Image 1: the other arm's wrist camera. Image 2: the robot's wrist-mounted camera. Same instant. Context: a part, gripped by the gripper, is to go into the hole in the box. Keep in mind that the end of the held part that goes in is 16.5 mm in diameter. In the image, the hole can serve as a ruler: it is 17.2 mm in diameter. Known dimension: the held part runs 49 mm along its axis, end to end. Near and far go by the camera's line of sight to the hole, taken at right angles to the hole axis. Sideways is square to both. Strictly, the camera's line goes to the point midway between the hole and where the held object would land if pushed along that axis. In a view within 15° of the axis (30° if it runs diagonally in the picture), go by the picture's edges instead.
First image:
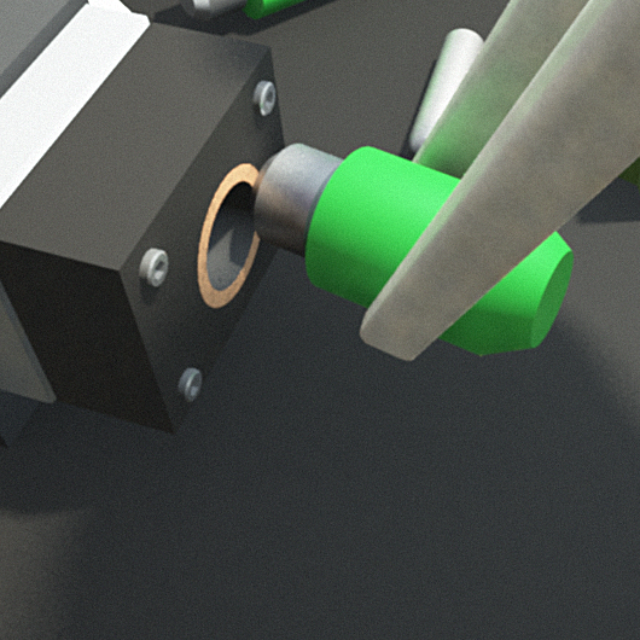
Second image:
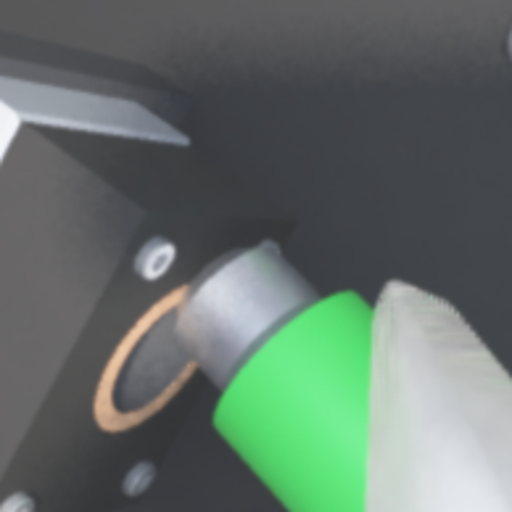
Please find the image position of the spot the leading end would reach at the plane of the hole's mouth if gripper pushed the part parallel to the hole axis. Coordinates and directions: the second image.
(207, 277)
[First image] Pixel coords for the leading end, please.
(271, 188)
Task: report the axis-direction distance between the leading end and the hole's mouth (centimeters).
0.12 cm
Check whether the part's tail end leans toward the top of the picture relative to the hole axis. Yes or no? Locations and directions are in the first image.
No
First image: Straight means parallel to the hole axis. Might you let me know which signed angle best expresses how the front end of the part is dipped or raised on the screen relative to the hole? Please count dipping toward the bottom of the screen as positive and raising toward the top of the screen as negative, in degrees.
-8°
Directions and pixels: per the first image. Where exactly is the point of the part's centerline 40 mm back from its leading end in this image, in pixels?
(498, 277)
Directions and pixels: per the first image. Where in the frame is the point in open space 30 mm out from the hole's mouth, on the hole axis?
(420, 281)
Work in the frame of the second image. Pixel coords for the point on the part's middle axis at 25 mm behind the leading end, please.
(350, 428)
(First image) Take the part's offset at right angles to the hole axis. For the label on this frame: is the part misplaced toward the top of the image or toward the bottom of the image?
Top
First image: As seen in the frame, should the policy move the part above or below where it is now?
Below
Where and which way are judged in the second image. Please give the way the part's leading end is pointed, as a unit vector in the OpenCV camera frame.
[-0.68, -0.66, 0.32]
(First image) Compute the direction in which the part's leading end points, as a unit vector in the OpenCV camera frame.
[-0.88, -0.35, 0.31]
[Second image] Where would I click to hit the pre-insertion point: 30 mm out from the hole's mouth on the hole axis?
(346, 500)
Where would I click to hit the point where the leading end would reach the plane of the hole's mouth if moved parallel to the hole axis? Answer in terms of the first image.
(264, 186)
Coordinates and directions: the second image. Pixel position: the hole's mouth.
(161, 356)
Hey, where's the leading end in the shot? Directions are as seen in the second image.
(214, 282)
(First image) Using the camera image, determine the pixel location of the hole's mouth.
(232, 236)
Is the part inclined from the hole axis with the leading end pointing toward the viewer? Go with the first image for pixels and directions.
No
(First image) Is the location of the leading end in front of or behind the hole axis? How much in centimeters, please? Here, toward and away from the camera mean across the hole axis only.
Behind, 0.79 cm
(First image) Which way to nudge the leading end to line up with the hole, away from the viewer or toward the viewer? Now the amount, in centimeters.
Toward, 0.79 cm
